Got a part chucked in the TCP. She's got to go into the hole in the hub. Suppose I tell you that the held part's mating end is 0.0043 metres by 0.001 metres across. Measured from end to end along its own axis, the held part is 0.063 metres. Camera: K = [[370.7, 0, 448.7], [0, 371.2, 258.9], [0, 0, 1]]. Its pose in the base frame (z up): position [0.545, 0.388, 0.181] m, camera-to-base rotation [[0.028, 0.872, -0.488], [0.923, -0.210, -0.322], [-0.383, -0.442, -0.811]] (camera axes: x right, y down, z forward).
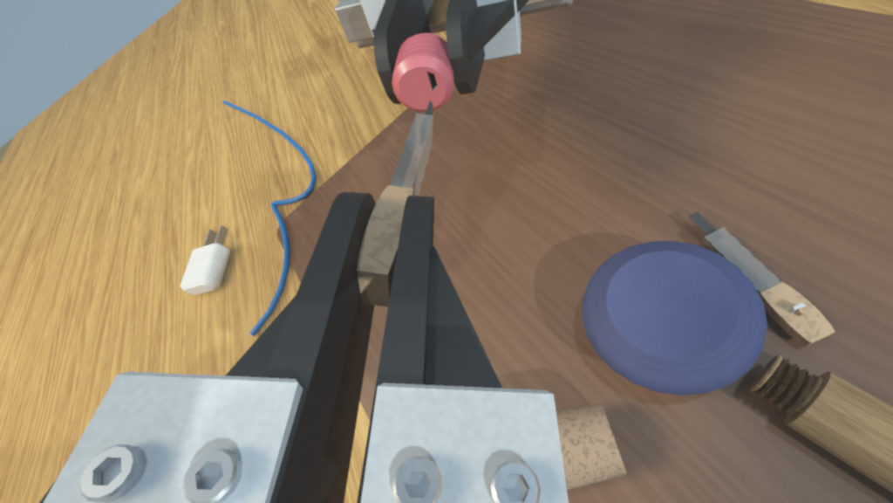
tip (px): [431, 108]
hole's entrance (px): [432, 80]
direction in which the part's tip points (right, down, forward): [0.11, -0.73, 0.68]
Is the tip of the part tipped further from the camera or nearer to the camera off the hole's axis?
further
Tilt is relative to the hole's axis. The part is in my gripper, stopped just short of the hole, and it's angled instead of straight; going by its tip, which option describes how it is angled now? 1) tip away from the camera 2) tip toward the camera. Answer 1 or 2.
1
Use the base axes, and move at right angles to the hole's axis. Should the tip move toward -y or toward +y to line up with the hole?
+y
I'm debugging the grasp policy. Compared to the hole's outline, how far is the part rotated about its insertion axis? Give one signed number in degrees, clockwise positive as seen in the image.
17.6°
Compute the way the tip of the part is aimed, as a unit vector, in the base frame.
[-0.96, 0.03, -0.27]
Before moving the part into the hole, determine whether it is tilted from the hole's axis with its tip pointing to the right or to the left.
right
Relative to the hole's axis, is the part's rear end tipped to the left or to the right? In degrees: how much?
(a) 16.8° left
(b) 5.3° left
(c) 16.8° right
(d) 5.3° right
b
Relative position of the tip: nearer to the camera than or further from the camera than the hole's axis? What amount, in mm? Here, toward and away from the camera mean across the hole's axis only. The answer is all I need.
2.5 mm further
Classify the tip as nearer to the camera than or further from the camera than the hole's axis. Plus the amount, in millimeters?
2.5 mm further
